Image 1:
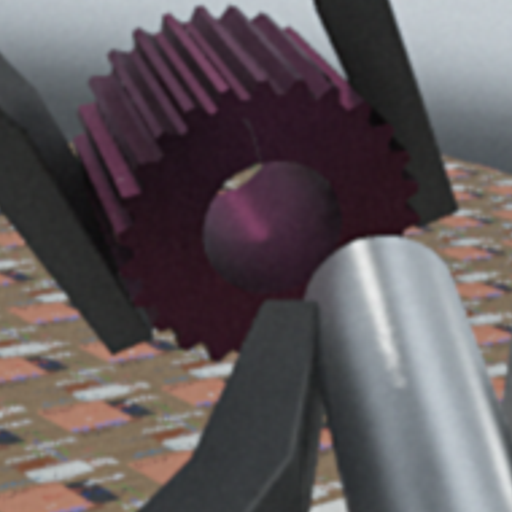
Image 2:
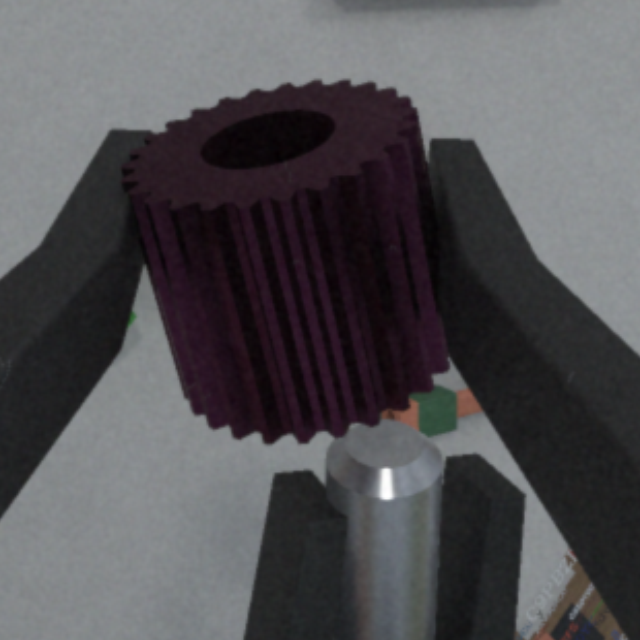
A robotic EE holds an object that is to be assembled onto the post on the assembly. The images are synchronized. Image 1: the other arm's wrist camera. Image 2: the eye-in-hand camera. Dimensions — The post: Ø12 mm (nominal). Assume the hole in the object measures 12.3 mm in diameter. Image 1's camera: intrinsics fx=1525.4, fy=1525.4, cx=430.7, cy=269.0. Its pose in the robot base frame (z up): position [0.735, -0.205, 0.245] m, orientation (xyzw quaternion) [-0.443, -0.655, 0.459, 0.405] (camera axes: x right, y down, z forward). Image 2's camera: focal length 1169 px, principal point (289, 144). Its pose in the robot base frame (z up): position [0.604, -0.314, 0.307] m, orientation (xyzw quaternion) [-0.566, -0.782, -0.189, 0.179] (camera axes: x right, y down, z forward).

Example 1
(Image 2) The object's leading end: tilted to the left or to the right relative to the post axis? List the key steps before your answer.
Leading end at (318, 354)
20 mm back along its center line: (274, 169)
If it were straight, that would be at (317, 165)
The difference has a component of 42.8 px to the left
At about 11.14 px/mm, that's 42.8 / 11.14 = 3.8 mm
Its rear end leans asin(3.8 / 20) = 11° that way, so its leading end points to the right
Final answer: right
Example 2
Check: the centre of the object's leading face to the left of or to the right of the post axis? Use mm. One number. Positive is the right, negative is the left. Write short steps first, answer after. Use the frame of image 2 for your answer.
Leading end at (318, 354), post at (384, 443)
Gap along the axis ≈ 12.2 mm
Pushed straight on, it lands at (319, 457)
Its miss has a component of 64.9 px to the left
Scale that way ≈ 9.89 px/mm
Offset = 64.9 / 9.89 = 6.6 mm
Final answer: -6.6
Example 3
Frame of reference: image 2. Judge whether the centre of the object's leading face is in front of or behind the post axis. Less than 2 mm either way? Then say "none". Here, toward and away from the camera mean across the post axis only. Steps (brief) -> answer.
Image 2: leading end at (318, 354), post at (384, 443)
Image 1: leading end at (273, 228), post at (376, 290)
Let g be the gap along the axis, d the offset away from image 2's camera, and s the offset to the right in image 2
s ≈ -6.6 mm
In image 2 it looks 8.0 mm out along the axis: 0.79 g + 0.61 d + 0.02 s = 8.0
In image 1 it looks 7.6 mm out along the axis: 0.54 g - 0.83 d + 0.16 s = 7.6
Solving: g = 12.2 mm, d = -2.5 mm
Final answer: in front
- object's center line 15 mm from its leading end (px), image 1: (231, 166)
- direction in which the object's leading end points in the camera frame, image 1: [0.35, 0.41, -0.84]
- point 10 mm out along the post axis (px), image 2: (386, 360)
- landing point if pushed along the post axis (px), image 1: (288, 302)
